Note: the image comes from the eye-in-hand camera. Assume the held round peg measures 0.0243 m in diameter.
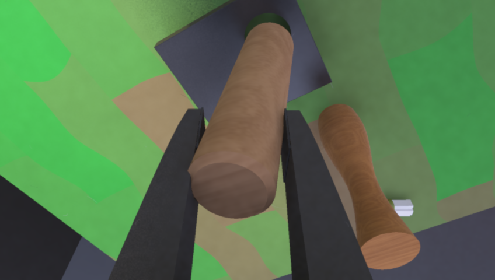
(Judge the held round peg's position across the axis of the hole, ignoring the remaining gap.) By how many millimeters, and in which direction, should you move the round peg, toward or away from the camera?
2 mm toward the camera
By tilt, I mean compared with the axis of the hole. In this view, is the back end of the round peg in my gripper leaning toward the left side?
Yes
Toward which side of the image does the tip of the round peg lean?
Right
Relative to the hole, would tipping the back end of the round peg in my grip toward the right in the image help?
Yes
